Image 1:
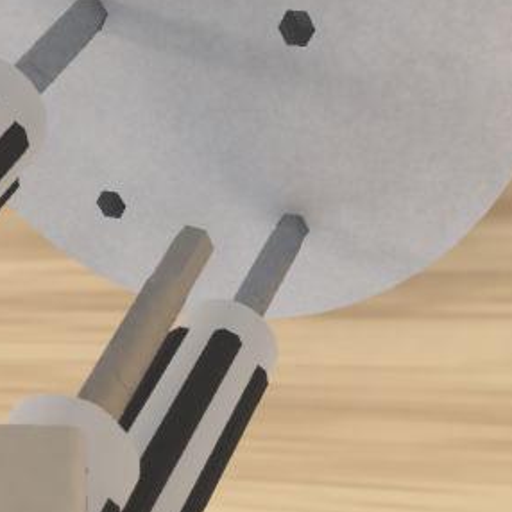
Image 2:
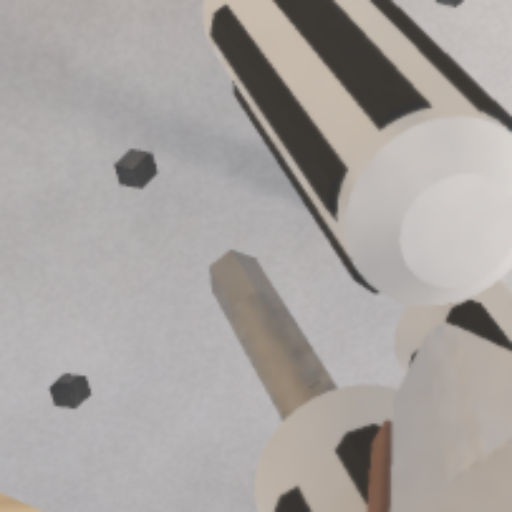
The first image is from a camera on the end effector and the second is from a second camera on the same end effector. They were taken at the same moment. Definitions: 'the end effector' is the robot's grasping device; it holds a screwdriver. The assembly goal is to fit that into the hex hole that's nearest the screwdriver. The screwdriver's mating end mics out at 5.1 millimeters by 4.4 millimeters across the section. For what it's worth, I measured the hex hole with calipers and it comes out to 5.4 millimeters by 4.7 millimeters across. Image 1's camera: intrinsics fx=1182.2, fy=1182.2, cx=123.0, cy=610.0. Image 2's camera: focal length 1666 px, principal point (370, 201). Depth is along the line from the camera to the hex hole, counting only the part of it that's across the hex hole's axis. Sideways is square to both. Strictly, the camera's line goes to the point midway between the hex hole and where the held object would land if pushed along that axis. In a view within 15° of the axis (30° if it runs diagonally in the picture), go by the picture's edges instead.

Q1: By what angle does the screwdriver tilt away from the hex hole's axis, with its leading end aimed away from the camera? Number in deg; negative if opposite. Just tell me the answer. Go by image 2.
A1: 2
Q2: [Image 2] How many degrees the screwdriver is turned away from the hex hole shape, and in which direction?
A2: 9° clockwise
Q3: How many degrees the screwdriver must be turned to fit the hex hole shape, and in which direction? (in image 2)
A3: 9° counterclockwise
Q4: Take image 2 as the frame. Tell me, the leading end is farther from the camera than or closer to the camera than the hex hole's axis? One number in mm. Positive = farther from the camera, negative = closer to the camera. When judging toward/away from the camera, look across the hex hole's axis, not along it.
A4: -6
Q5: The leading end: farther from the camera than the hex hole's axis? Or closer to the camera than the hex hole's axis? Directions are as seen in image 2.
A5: closer
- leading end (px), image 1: (195, 241)
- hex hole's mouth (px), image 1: (296, 28)
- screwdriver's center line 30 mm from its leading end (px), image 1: (99, 404)
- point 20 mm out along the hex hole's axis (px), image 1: (250, 95)
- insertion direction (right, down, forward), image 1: [0.38, -0.71, 0.59]
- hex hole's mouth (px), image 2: (136, 168)
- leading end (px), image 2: (232, 272)
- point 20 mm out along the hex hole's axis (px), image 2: (169, 241)
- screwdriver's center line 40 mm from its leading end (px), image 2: (363, 493)
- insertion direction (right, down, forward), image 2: [-0.30, -0.40, 0.87]
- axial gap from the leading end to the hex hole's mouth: 42 mm
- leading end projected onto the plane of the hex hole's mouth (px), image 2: (150, 110)
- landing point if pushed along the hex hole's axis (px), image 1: (298, 82)
